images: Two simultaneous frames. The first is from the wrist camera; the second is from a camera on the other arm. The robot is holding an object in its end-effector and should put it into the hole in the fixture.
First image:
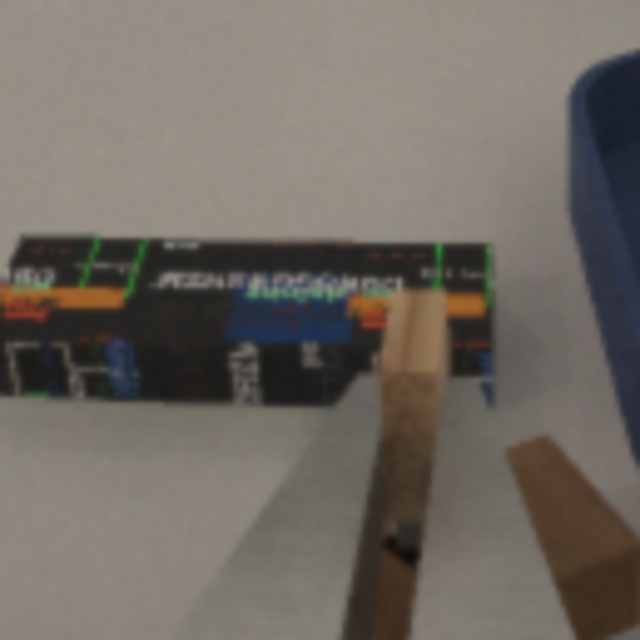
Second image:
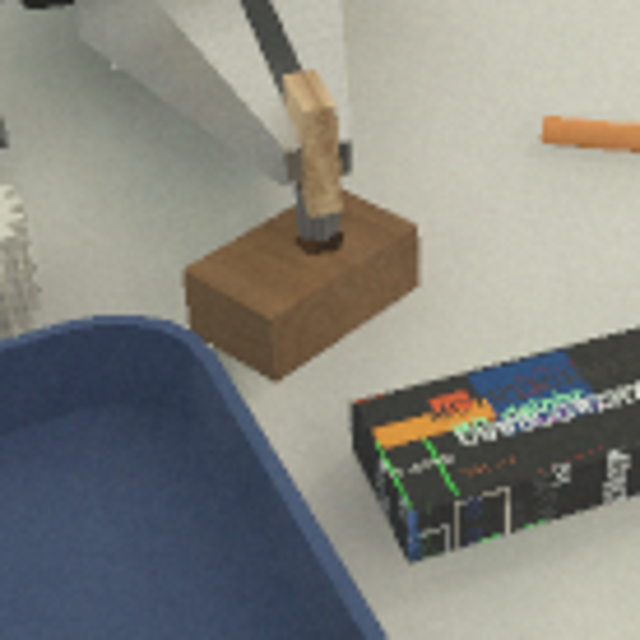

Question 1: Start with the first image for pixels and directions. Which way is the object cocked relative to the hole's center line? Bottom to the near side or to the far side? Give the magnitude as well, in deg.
0.0°
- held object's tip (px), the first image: [423, 528]
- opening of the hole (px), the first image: [423, 541]
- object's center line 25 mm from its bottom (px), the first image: [414, 352]
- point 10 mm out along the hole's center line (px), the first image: [419, 475]
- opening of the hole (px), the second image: [320, 240]
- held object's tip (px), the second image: [318, 229]
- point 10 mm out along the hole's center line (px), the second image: [317, 193]
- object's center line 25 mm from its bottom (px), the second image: [310, 105]
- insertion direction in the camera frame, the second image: [0.01, 0.86, 0.51]
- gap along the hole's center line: 2.3 mm
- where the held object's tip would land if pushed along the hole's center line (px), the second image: [319, 240]
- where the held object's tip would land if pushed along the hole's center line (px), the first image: [424, 543]

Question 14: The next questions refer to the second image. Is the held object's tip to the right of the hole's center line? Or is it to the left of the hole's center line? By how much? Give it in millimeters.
left, 0.2 mm

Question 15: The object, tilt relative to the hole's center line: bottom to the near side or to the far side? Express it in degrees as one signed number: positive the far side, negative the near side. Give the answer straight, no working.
0.0
